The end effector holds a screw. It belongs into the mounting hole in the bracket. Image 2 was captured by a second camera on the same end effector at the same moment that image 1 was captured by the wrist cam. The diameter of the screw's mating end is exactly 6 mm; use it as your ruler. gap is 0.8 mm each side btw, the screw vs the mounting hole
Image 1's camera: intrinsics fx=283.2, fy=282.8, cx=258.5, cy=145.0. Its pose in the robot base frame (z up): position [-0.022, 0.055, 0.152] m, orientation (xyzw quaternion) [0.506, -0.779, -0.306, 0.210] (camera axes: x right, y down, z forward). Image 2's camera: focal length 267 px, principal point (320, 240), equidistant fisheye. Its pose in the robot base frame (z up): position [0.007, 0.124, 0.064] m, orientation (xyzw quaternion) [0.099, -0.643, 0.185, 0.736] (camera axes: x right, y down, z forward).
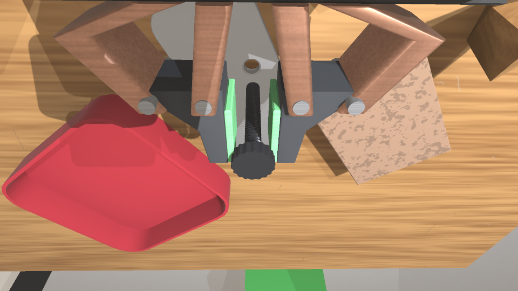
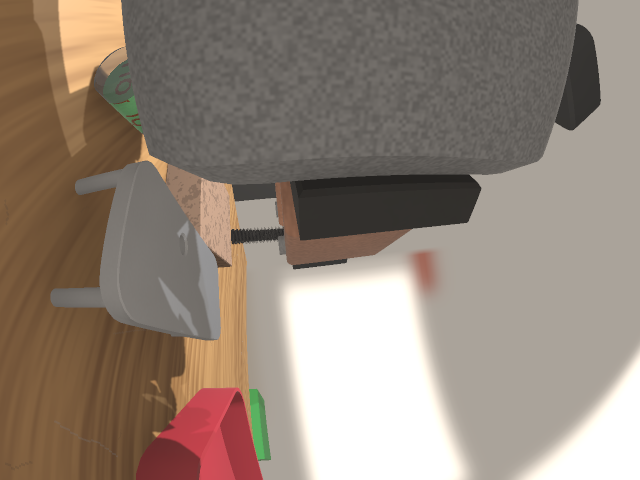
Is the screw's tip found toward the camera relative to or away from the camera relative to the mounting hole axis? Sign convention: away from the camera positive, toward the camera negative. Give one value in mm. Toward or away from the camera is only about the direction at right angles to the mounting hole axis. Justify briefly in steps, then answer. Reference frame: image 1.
Image 1: tip at (252, 87), mounting hole at (251, 67)
Image 2: tip at (231, 236), mounting hole at (183, 244)
Let g be the gap along the axis, d the offset away from image 1's camera, and s the offset to the right in image 1
s ≈ 0.6 mm
In image 1 it looks 8.2 mm out along the axis: 0.47 g + 0.88 d = 8.2
In image 2 it looks 18.1 mm out along the axis: 0.94 g + 0.23 d + 0.26 s = 18.1
Solving: g = 19.3 mm, d = -1.0 mm
So: -1.0

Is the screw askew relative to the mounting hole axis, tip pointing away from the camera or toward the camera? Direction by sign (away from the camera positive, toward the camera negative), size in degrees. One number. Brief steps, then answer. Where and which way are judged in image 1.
Tip at (252, 87)
30 mm back along its center line: (253, 136)
If it were straight, that would be at (253, 133)
The difference has a component of 3.1 px away from the camera
At about 2.12 px/mm, that's 3.1 / 2.12 = 1.5 mm
Its tail end leans asin(1.5 / 30) = 3° that way, so its tip points toward the camera
So: -3
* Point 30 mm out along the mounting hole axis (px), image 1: (251, 103)
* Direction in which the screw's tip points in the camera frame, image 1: [-0.02, -0.72, 0.69]
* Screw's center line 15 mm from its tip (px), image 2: (271, 234)
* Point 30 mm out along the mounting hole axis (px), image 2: (260, 237)
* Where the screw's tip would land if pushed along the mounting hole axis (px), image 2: (183, 241)
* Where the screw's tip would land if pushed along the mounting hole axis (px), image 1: (252, 65)

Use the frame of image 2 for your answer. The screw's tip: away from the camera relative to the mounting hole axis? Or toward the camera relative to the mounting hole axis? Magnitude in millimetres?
Toward, 0.3 mm
